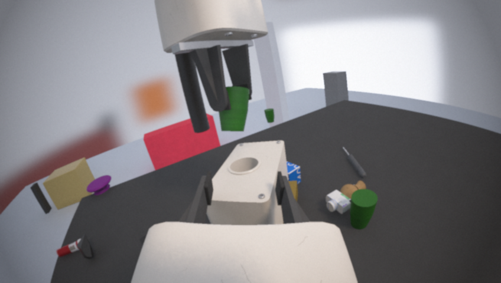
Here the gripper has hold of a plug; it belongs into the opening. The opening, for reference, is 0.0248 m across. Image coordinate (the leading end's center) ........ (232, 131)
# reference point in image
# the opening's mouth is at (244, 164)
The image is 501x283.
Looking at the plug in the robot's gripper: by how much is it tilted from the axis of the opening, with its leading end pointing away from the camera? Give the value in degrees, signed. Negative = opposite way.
-17

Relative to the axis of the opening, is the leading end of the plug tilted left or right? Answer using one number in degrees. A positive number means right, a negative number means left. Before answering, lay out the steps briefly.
Leading end at (232, 131)
30 mm back along its center line: (233, 95)
If it were straight, that would be at (224, 95)
The difference has a component of 9.2 px right
At about 1.25 px/mm, that's 9.2 / 1.25 = 7.4 mm
Its top leans asin(7.4 / 30) = 14° that way, so its leading end points left
Final answer: -14

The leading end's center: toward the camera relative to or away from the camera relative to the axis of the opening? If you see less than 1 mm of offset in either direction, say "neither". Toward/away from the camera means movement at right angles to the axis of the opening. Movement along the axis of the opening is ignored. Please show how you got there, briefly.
Leading end at (232, 131), opening at (244, 164)
Gap along the axis ≈ 29.4 mm
Pushed straight in, it lands at (239, 162)
Its miss has a component of 2.7 px away from the camera
Scale that way ≈ 0.53 px/mm
Offset = 2.7 / 0.53 = 5.1 mm
Final answer: Away
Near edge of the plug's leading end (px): (233, 131)
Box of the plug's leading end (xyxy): [221, 131, 243, 131]
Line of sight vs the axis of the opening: 62°
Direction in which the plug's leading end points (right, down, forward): [-0.03, 1.00, 0.04]
